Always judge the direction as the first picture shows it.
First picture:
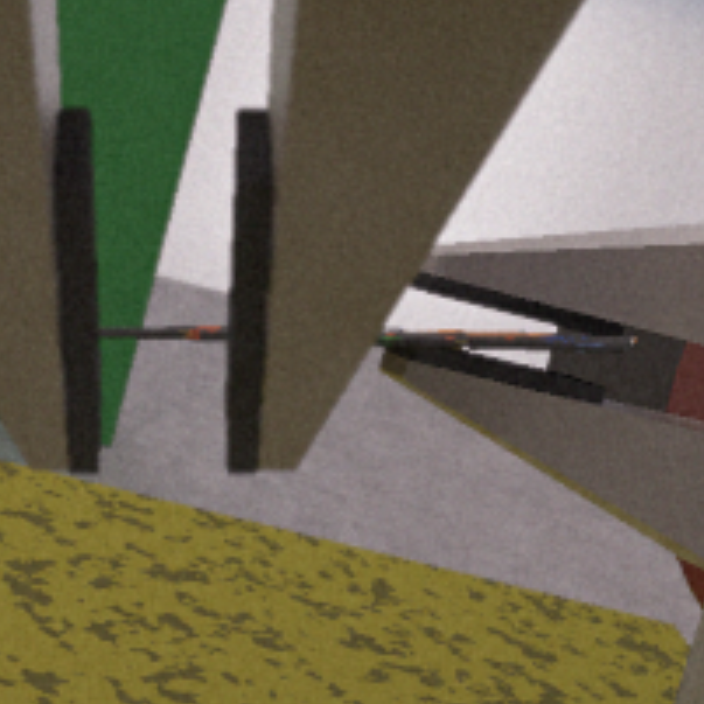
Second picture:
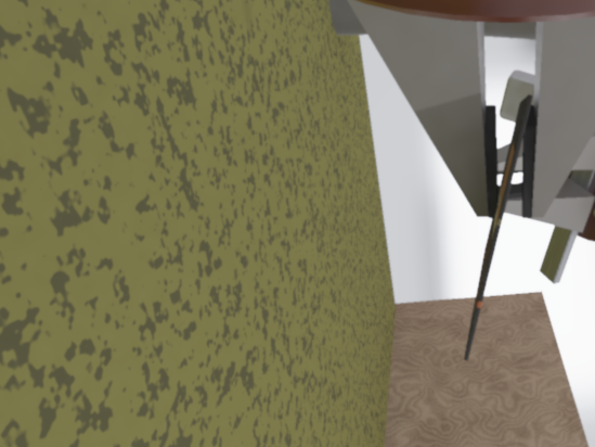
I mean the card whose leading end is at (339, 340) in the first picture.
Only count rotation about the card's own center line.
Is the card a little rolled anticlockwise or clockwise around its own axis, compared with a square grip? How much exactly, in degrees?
Anticlockwise, 14°
